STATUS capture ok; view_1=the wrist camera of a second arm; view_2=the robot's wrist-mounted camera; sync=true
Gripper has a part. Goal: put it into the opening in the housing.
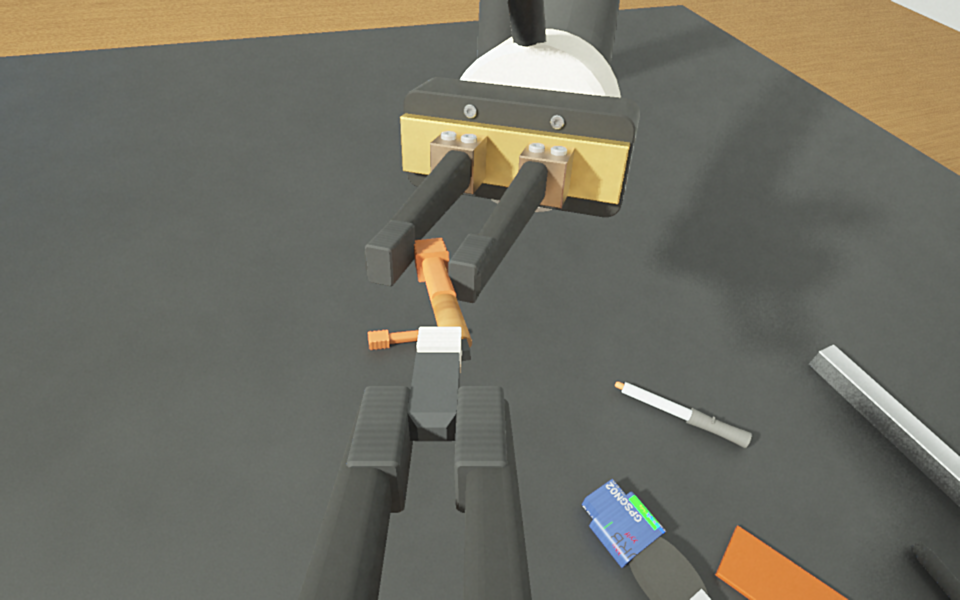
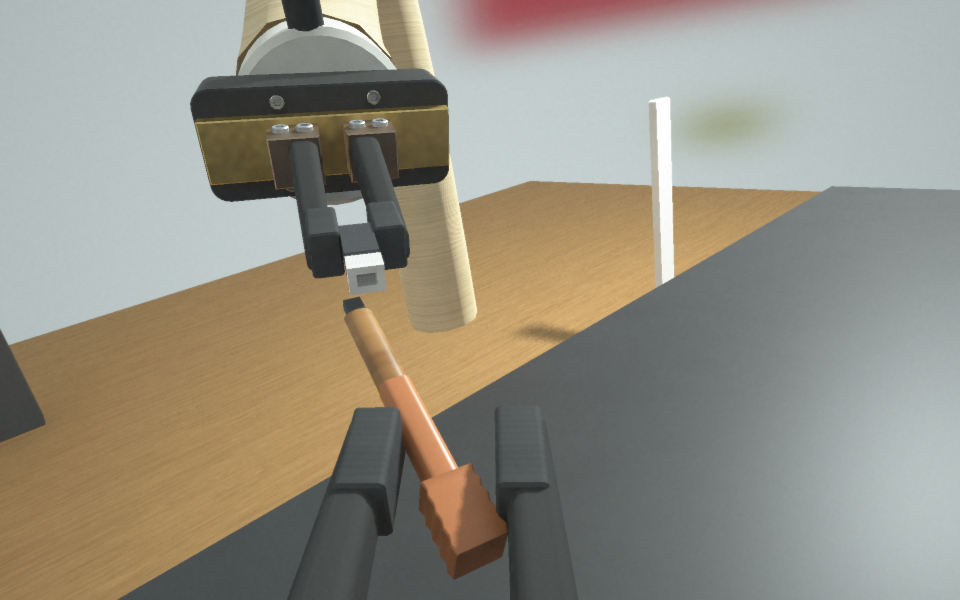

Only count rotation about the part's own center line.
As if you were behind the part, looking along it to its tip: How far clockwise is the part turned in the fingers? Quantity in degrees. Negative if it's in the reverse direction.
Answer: 8
